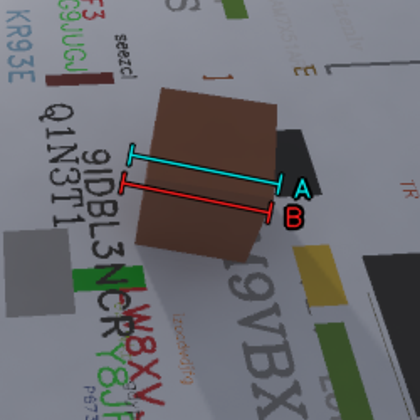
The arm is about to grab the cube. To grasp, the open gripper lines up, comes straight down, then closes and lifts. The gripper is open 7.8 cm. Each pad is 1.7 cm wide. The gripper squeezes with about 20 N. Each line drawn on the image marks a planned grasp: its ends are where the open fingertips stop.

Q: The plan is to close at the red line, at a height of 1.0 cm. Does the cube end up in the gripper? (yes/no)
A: yes
